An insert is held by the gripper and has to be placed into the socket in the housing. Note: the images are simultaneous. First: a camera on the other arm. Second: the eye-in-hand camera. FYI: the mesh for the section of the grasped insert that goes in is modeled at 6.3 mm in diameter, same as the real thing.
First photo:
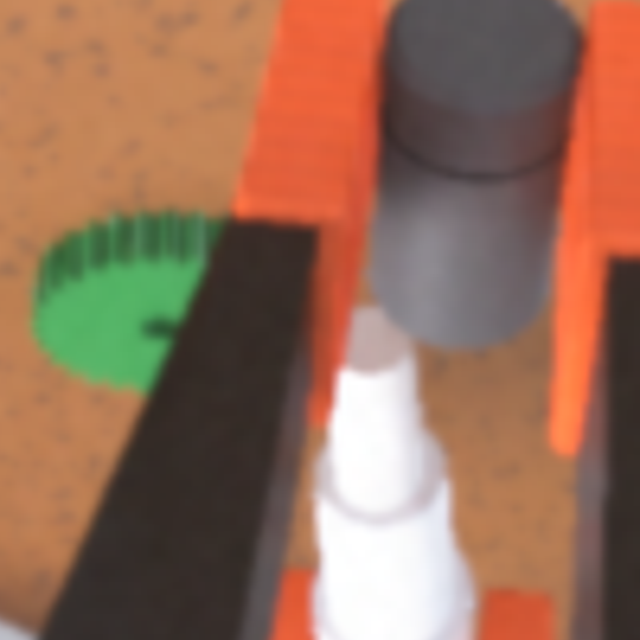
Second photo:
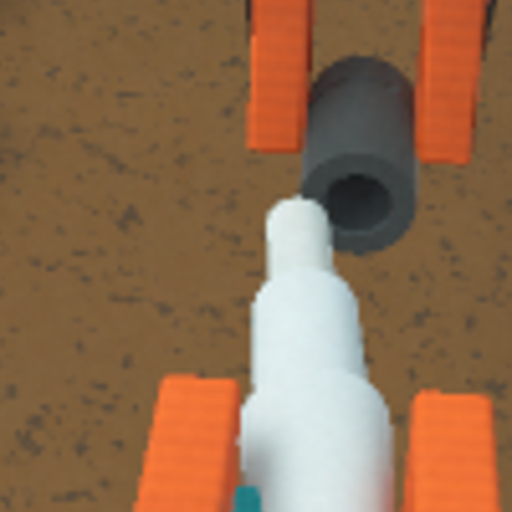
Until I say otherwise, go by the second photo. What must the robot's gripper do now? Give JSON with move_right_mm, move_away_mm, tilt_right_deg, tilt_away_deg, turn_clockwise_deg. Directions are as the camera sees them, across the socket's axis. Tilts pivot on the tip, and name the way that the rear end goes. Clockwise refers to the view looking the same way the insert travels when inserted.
{"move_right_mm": 6.0, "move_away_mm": 1.3, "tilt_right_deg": -6, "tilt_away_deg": 0, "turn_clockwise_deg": 0}

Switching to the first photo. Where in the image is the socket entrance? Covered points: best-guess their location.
(460, 274)

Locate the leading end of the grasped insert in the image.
(368, 342)

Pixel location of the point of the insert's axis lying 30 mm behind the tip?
(390, 574)

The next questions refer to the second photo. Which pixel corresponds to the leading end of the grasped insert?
(297, 223)

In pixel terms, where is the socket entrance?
(357, 204)

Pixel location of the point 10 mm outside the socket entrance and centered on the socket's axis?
(354, 255)

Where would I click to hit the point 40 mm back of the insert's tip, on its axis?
(318, 481)

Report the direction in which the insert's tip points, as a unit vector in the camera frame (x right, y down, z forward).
[-0.07, -0.53, 0.85]

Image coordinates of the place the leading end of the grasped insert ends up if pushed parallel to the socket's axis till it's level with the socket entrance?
(301, 189)

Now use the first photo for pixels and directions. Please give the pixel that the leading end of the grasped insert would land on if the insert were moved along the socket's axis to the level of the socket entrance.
(371, 281)

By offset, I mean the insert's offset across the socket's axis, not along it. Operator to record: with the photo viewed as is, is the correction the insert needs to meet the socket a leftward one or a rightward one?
Rightward

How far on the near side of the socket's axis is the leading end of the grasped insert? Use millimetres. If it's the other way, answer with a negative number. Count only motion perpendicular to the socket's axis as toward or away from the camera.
1.2

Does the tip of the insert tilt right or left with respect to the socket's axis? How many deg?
Left, 6°

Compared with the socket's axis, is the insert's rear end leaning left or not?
No
